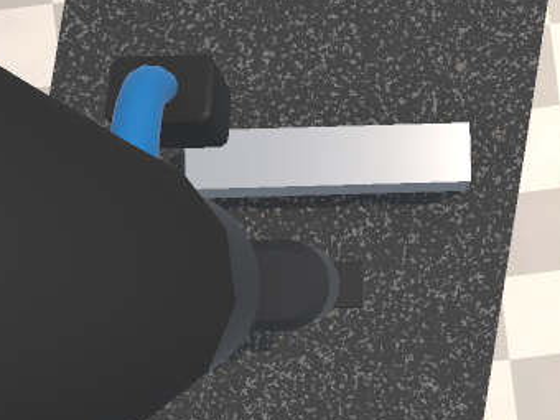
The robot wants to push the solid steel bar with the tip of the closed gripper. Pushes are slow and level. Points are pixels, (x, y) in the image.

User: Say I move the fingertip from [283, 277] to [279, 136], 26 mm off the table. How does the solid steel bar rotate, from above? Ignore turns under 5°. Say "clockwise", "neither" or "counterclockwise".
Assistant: clockwise
